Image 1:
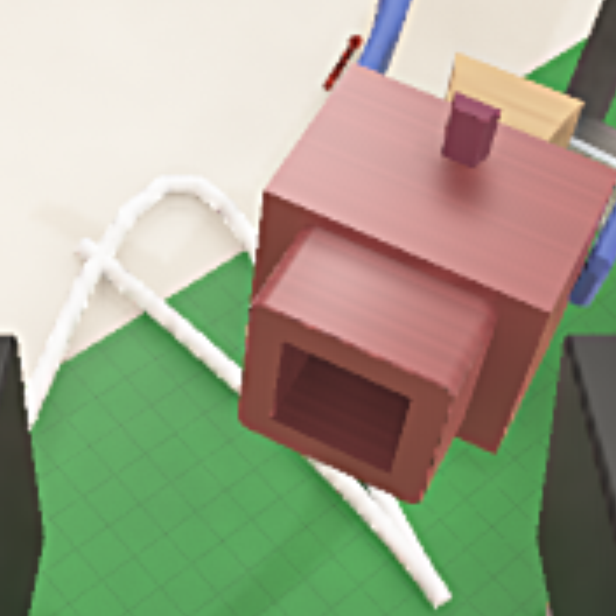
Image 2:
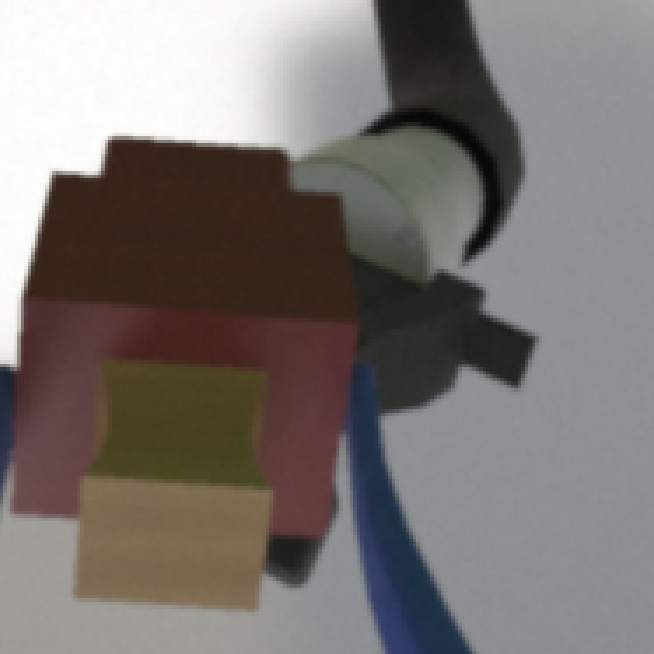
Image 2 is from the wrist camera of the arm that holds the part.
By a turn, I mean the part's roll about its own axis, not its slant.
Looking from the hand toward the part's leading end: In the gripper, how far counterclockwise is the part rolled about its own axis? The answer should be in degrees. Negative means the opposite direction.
-5
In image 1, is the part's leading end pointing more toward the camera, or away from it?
toward
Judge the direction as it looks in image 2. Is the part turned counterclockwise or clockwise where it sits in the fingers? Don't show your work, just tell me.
clockwise
